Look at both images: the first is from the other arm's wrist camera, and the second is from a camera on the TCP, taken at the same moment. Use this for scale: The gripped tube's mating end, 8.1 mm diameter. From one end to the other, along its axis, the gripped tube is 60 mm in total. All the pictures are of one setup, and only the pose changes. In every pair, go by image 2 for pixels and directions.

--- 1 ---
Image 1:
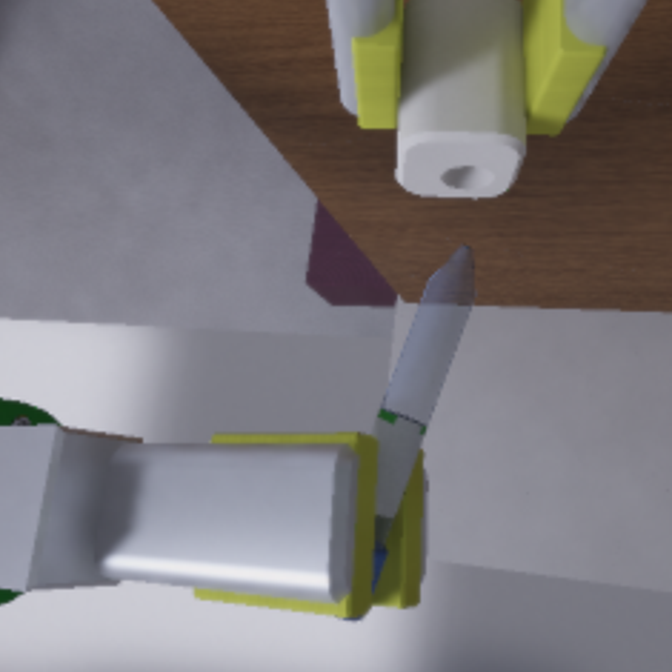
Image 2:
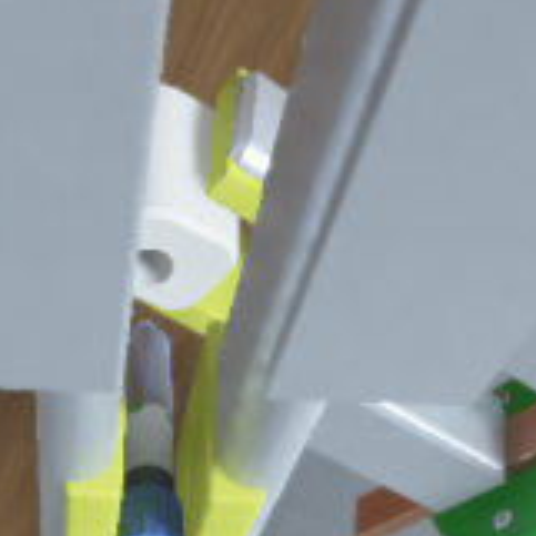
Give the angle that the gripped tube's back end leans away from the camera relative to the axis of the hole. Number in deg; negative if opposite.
-22
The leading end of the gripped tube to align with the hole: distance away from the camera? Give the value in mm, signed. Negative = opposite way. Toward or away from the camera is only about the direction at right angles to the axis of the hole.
0.1
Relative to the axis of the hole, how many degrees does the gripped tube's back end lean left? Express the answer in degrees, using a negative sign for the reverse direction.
-1
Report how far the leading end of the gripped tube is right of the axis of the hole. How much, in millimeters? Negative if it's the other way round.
-0.3
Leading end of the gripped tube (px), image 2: (145, 325)
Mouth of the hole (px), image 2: (148, 268)
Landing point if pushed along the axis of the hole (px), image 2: (146, 267)
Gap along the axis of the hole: 12.4 mm

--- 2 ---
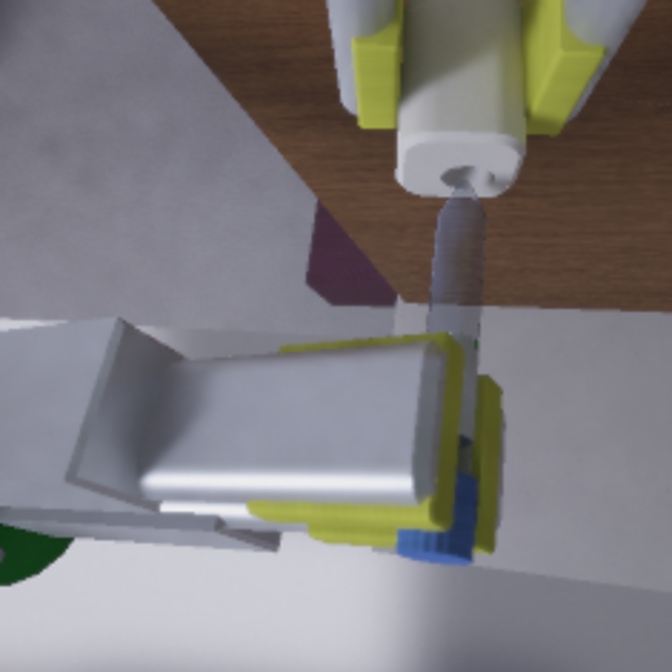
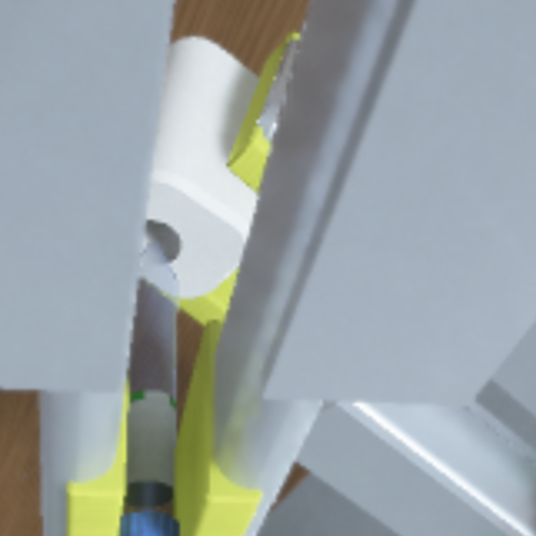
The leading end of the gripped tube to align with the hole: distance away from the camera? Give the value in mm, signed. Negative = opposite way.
0.3
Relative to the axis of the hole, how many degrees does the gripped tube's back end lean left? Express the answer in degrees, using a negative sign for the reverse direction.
-11
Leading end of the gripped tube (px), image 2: (152, 246)
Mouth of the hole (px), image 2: (153, 243)
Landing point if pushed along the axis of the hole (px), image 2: (153, 241)
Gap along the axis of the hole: 0.9 mm

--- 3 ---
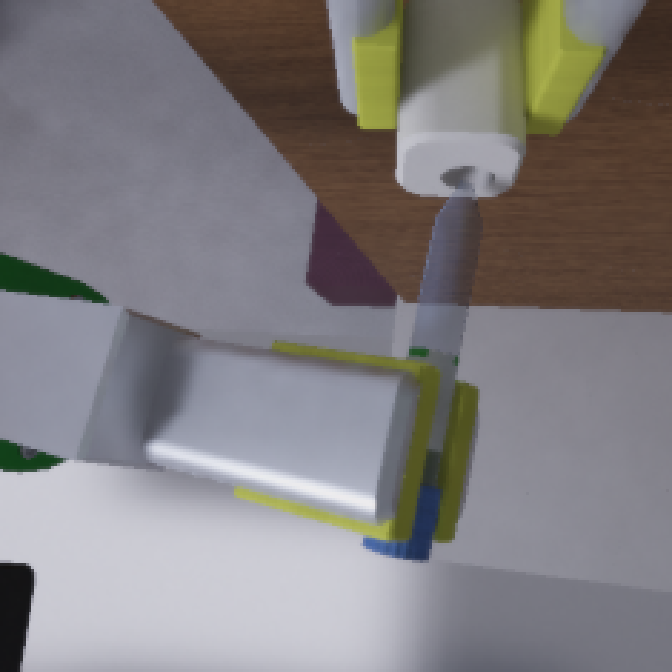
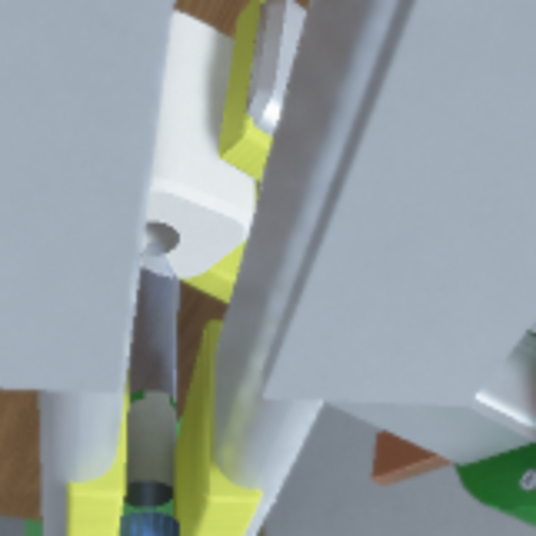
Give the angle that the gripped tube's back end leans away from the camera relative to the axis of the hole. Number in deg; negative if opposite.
-10
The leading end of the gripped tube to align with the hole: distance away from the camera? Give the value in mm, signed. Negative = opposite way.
0.0
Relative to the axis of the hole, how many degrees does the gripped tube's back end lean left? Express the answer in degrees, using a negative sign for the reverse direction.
-1
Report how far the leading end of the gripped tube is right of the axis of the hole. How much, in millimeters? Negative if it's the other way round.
0.3
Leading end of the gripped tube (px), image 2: (152, 246)
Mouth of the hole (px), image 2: (151, 239)
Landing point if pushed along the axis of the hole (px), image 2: (153, 239)
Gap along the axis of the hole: 1.1 mm

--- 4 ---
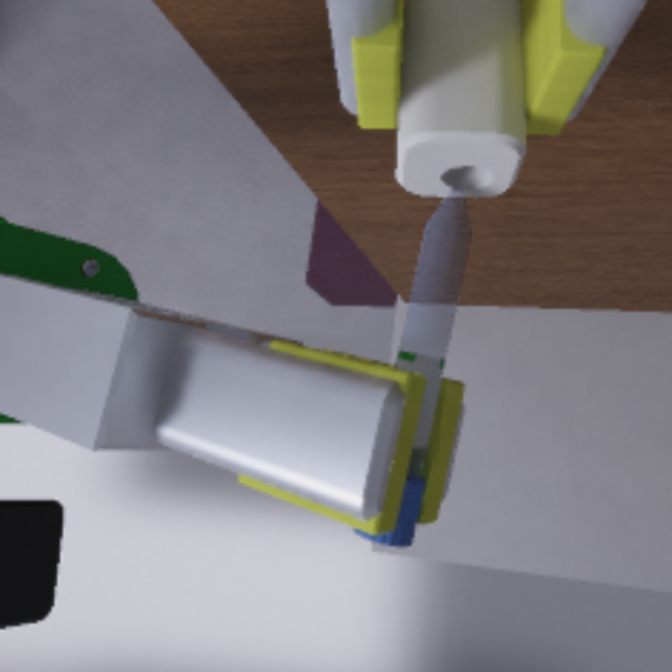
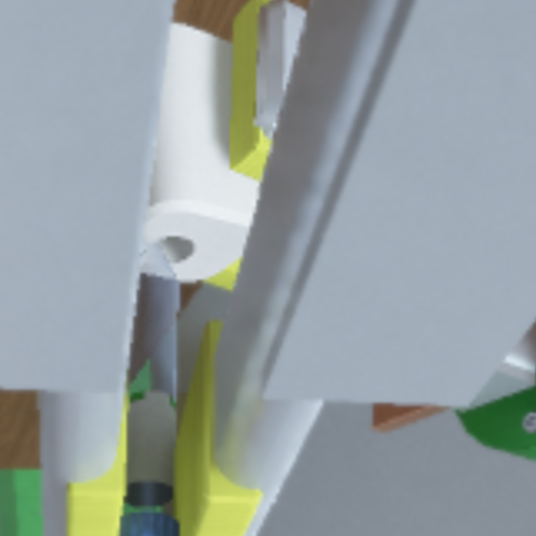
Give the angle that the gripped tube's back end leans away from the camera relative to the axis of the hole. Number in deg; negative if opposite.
-16
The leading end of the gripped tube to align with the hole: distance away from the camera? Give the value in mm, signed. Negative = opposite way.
3.2
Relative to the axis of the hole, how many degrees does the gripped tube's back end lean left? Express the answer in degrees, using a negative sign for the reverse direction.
4
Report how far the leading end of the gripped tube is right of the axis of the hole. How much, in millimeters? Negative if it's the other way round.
-2.2
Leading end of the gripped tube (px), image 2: (152, 246)
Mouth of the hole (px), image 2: (167, 251)
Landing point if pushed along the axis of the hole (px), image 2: (152, 243)
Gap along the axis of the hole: 0.4 mm

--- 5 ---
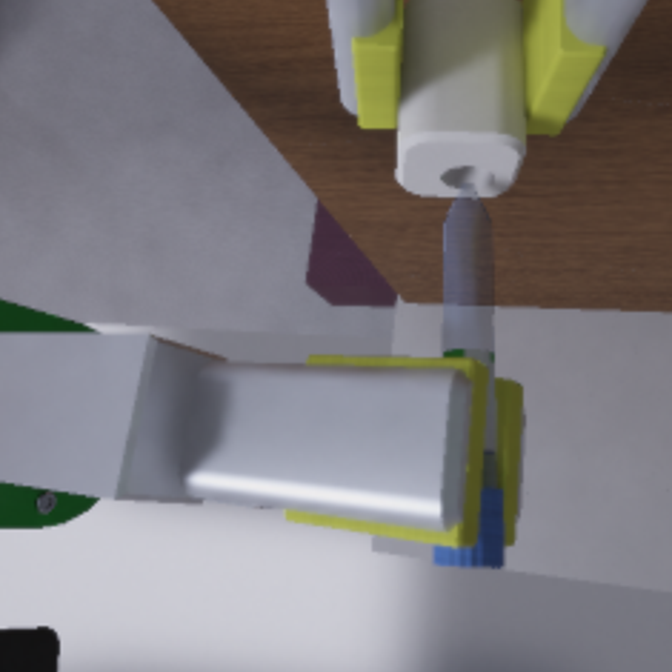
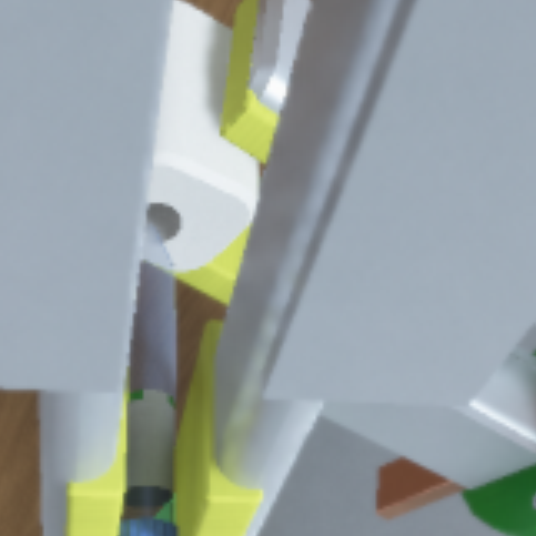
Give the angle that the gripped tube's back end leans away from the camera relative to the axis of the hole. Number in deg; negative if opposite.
1
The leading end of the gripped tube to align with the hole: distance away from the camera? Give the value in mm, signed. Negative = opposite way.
0.2
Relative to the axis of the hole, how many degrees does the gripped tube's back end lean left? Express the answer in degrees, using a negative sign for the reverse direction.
-1
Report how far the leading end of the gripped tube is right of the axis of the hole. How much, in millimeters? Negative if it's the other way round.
-0.5
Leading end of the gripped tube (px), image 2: (149, 229)
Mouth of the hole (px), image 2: (152, 224)
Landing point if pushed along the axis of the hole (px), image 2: (149, 223)
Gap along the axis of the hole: 1.0 mm

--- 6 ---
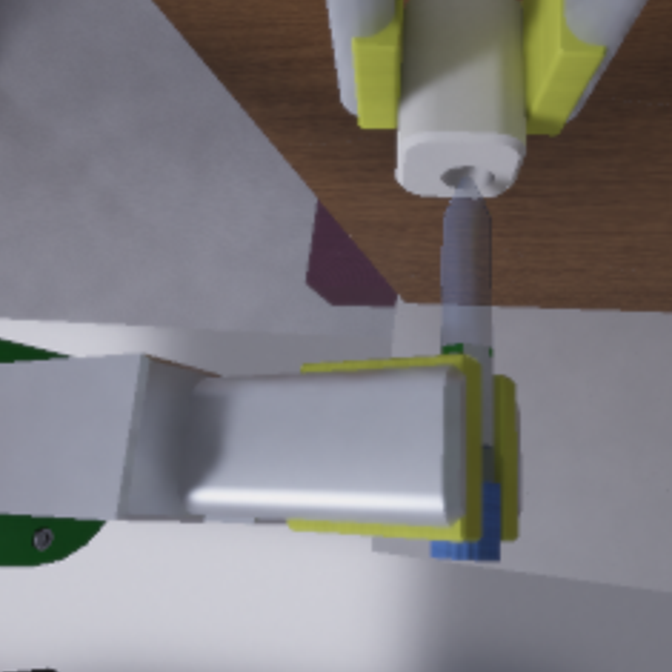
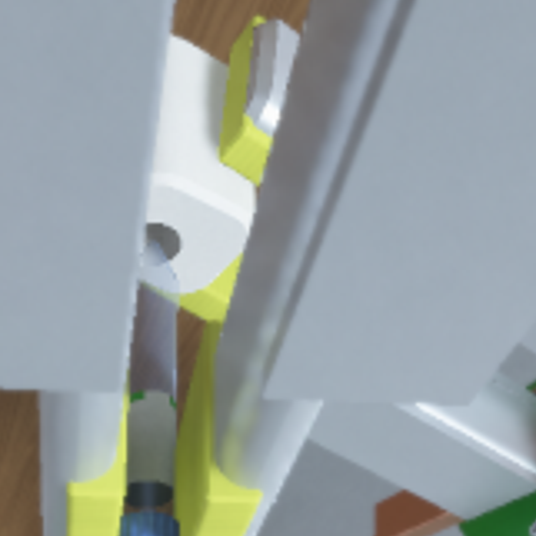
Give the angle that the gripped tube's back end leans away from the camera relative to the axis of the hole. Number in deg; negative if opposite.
0
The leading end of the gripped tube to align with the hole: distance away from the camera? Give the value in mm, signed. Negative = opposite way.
0.0
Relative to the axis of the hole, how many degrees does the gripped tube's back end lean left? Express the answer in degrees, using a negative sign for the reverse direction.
0
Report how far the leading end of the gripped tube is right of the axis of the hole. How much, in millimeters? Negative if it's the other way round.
0.0
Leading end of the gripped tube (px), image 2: (152, 246)
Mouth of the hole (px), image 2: (152, 245)
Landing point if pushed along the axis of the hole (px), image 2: (152, 245)
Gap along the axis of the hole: 0.2 mm
